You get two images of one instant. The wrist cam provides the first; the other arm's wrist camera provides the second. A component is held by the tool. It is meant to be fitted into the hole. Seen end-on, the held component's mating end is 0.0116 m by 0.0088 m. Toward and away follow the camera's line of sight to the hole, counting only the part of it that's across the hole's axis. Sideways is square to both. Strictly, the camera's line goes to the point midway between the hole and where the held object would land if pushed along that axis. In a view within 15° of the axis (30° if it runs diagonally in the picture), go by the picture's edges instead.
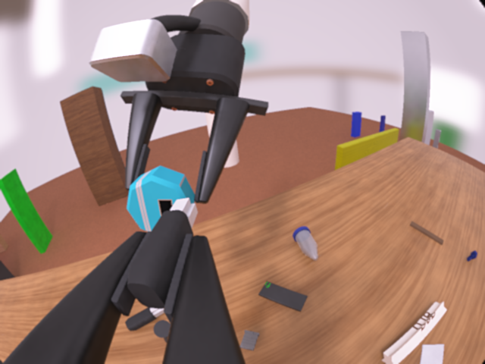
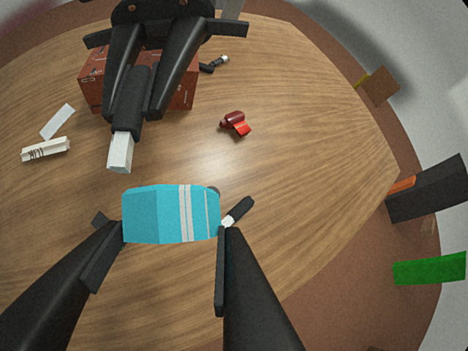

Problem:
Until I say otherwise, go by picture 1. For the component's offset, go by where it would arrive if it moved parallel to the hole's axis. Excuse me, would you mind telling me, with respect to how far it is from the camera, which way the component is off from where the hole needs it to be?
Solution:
Too near the camera
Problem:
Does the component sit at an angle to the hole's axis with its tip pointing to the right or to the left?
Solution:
right
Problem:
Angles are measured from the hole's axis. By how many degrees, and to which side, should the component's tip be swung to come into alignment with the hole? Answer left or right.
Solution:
5 degrees, left
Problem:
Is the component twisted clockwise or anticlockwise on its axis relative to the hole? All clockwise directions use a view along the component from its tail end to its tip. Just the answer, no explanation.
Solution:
anticlockwise
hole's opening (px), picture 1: (166,209)
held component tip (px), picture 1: (186,208)
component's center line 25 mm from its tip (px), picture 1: (171,240)
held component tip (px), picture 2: (120,170)
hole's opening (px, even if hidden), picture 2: (154,193)
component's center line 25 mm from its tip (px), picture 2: (129,116)
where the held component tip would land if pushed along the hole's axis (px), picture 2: (119,192)
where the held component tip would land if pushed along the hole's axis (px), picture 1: (188,200)
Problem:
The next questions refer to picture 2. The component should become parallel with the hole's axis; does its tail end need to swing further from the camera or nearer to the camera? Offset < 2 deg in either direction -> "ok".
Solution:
further
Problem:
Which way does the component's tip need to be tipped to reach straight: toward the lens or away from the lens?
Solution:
Toward the lens, by 3°.
